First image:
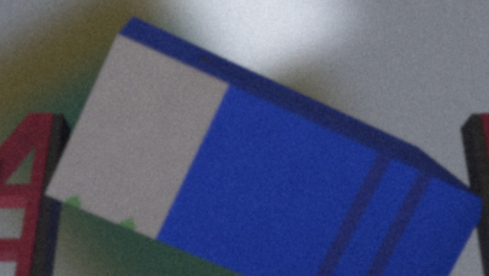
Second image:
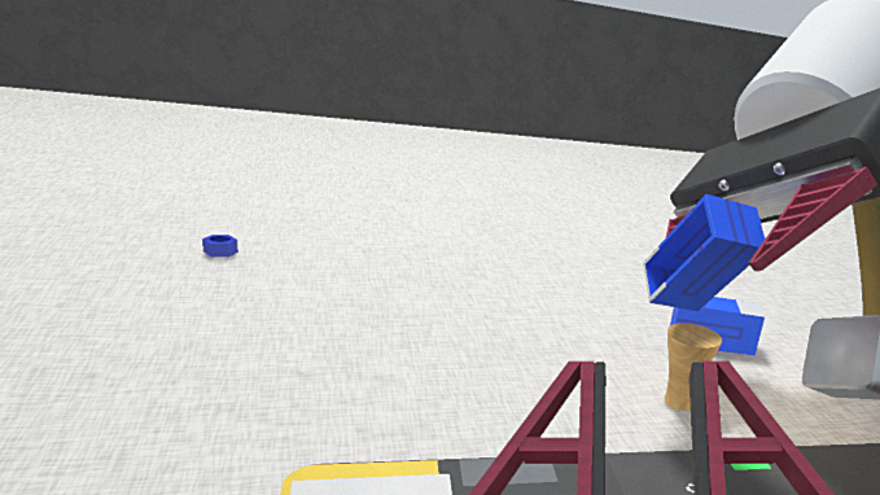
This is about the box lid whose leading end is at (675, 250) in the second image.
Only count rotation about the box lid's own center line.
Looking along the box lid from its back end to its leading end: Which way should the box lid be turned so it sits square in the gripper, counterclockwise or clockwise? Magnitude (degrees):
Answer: Counterclockwise, 25°
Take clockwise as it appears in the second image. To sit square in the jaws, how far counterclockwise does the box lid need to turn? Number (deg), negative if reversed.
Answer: -25
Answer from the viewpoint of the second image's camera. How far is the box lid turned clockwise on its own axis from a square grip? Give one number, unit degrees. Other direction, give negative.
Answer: -25
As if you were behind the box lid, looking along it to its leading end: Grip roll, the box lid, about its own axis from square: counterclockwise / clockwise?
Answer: Clockwise
